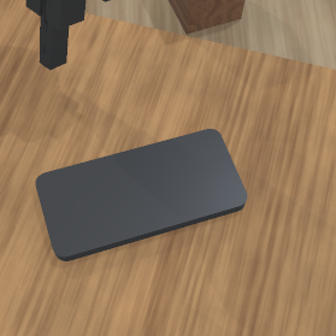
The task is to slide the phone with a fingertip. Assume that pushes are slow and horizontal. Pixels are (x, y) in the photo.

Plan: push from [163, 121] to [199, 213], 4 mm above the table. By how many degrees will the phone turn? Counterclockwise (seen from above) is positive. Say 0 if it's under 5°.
-44
